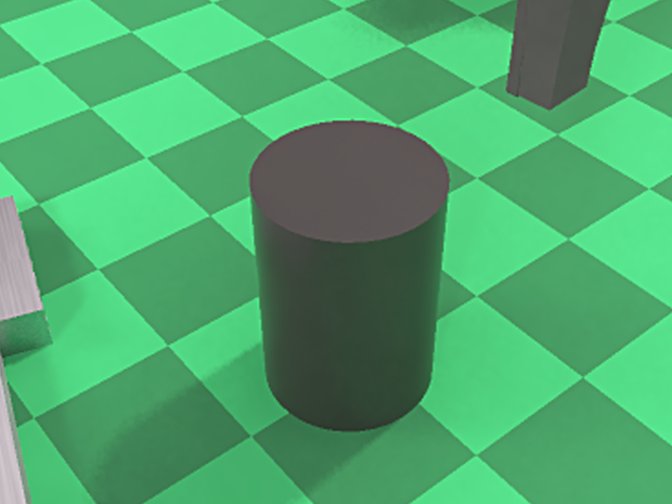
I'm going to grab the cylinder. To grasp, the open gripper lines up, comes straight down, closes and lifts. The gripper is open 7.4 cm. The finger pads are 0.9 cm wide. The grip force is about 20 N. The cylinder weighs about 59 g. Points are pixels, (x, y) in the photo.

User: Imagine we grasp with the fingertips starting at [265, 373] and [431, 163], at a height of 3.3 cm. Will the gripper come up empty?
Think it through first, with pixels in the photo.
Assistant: Way in: clear.
The fingers overlap it by 2.2 cm from their tips.
Width at the pads: 3.8 cm
Once gripped, the pads press on it head-on.
Weight: about 59 g
Center of mass: [349, 279], 0.1 cm horizontally from the middle of where it's gripped
The pads can hold that.
Answer: No
